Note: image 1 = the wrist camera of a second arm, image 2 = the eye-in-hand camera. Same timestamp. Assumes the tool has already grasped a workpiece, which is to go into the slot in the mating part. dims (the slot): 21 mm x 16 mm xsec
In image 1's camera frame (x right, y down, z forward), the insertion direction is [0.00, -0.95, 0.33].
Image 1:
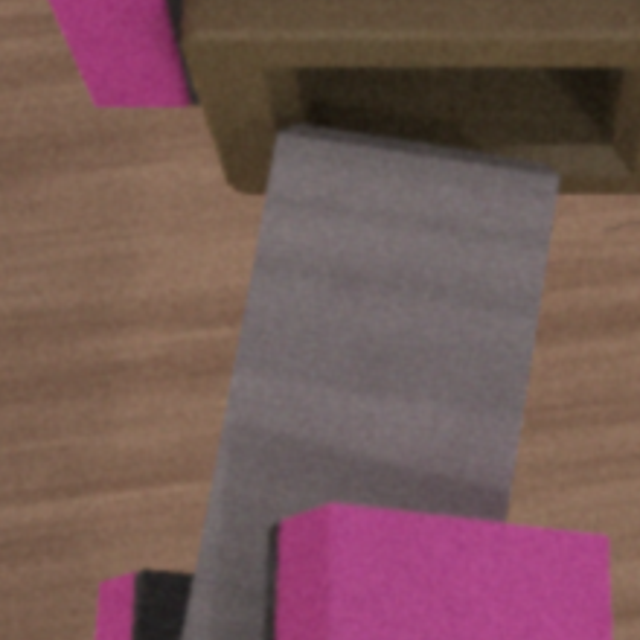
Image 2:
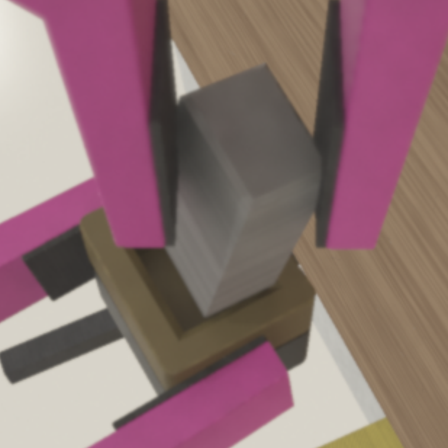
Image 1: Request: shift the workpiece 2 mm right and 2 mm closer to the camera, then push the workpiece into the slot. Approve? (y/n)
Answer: No. Tilt the workpiece's rear end 9° right and 7° closer to the camera, pivoting on its tip. Then make that move, and push it straight in.
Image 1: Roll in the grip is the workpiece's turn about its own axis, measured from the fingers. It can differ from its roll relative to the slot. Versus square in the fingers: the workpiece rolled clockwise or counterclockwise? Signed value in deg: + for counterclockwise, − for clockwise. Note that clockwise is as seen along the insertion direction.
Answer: +30
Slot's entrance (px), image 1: (459, 125)
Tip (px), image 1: (424, 164)
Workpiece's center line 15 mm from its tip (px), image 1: (386, 387)
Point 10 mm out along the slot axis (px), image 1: (459, 270)
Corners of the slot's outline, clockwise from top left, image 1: (290, 77), (629, 77), (610, 167), (308, 167)
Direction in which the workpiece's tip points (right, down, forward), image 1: [0.16, -0.96, 0.21]
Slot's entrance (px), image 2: (195, 256)
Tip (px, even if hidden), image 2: (212, 256)
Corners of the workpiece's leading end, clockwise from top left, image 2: (159, 229), (217, 203), (264, 284), (206, 312)
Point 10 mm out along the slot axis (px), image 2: (192, 226)
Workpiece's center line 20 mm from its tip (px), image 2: (232, 202)
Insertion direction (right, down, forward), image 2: [-0.01, 0.44, 0.90]
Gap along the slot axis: 2 mm
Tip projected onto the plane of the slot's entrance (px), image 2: (212, 262)
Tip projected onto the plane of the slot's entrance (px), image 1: (424, 135)
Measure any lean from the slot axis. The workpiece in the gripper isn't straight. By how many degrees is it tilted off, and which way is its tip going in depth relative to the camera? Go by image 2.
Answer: 6°, tip away from the camera
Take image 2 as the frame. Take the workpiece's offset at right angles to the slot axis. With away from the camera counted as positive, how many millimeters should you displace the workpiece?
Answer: 1 mm
